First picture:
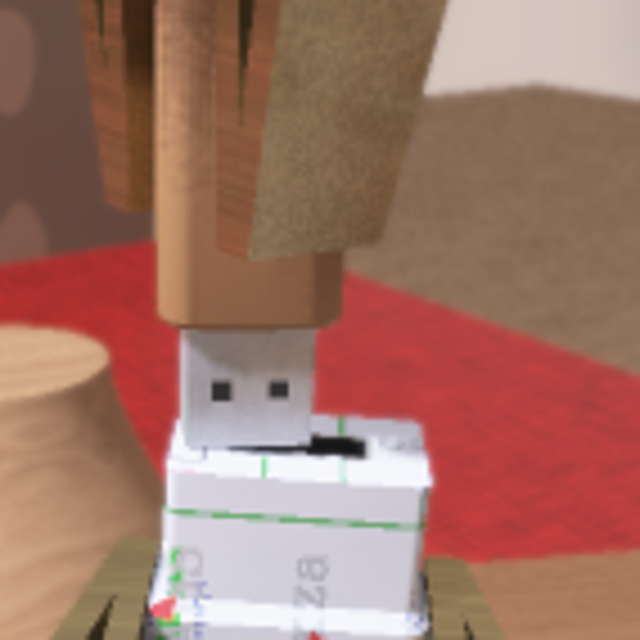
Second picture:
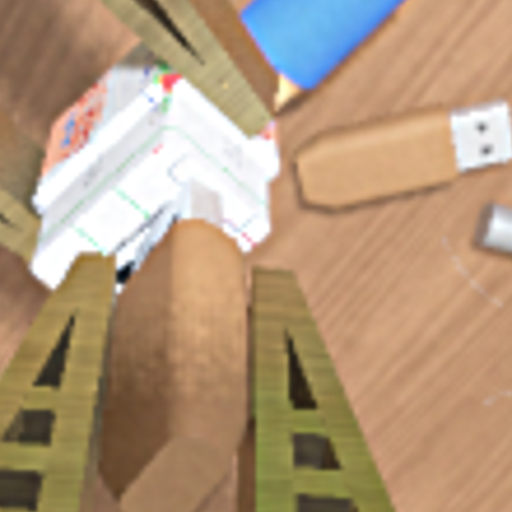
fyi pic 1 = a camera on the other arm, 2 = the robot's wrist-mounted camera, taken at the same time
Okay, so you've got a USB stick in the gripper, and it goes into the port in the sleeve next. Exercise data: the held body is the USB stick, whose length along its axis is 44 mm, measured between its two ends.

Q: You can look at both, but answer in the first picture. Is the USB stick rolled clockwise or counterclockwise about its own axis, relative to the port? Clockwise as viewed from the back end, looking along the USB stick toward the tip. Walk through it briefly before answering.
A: Across its tip, its midline runs from (182, 440) to (306, 438)
Matched to the port, that would run from (182, 436) to (307, 442)
So it's rolled about 11° counterclockwise
=> Counterclockwise
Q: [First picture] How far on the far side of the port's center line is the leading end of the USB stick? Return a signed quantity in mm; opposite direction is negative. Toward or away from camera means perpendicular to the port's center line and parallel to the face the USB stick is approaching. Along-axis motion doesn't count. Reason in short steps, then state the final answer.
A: The first picture: tip at (245, 439), port at (300, 444)
The second picture: tip at (177, 220), port at (148, 248)
Let g be the gap along the axis, d the offset away from the first picture's camera, and s the offset to the right in the first picture
s ≈ -5.3 mm
In the first picture it looks 0.1 mm out along the axis: 0.93 g + 0.38 d + 0.01 s = 0.1
In the second picture it looks 3.0 mm across the axis (right is positive): 0.79 d - 0.61 s = 3.0
Solving: g = 0.3 mm, d = -0.3 mm
=> -0.3
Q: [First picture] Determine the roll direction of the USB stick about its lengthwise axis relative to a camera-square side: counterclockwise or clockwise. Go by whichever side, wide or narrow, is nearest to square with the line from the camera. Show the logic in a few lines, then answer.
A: Across its tip, its midline runs from (182, 440) to (306, 438)
Square to the camera, that would run from (182, 437) to (307, 441)
So it's rolled about 8° counterclockwise
=> Counterclockwise
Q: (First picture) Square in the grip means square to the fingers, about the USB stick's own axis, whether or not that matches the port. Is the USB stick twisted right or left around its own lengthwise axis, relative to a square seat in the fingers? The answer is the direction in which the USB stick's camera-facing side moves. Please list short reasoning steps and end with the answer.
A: Across its tip, its midline runs from (182, 440) to (306, 438)
Square in the fingers, that would run from (193, 451) to (294, 428)
So it's rolled about 29° left
=> Left
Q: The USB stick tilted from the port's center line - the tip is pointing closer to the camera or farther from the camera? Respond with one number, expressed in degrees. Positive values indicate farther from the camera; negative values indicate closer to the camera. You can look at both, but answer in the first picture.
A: -1
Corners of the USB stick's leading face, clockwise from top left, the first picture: (180, 432), (302, 430), (311, 447), (184, 449)
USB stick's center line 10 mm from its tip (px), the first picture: (248, 338)
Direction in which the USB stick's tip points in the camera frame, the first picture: [-0.05, 0.90, 0.44]
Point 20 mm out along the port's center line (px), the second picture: (138, 351)
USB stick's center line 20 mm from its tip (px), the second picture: (176, 323)
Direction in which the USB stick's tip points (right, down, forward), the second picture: [0.00, -0.56, 0.83]
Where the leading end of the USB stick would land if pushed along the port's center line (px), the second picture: (178, 219)
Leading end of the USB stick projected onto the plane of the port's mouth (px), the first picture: (245, 442)
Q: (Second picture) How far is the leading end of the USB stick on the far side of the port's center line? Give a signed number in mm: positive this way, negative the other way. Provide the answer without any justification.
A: -4.3
